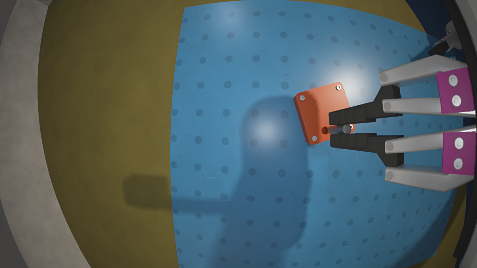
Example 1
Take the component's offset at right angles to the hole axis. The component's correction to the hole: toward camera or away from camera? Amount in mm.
Away from camera, 2 mm.

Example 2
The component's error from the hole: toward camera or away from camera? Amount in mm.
Toward camera, 2 mm.
